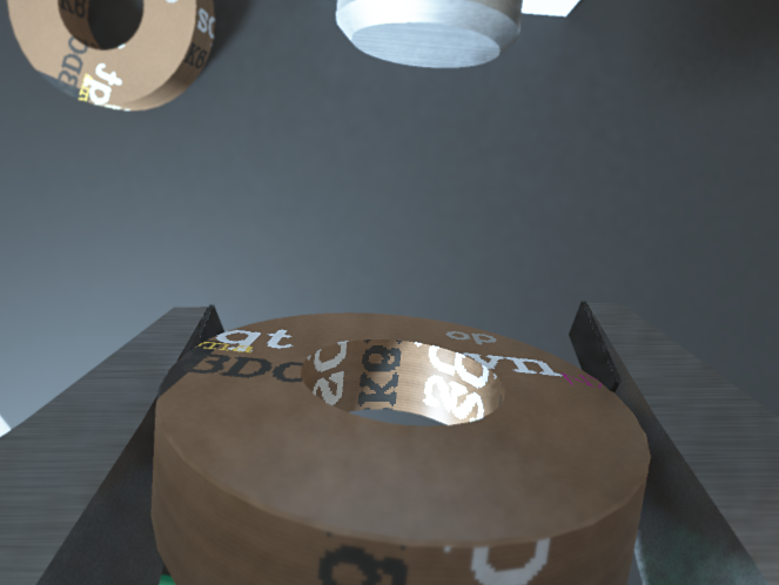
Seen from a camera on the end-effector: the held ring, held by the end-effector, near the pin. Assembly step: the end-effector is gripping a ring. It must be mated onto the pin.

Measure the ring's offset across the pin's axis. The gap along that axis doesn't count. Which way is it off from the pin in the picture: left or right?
Right

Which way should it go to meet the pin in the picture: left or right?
Left

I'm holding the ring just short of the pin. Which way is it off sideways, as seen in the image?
Right.

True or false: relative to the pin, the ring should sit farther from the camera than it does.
False

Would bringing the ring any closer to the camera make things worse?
No

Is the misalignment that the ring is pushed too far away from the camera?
Yes

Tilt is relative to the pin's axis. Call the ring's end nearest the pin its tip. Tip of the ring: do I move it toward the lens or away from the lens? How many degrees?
Toward the lens, 2°

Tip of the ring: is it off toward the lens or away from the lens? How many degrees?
Away from the lens, 2°
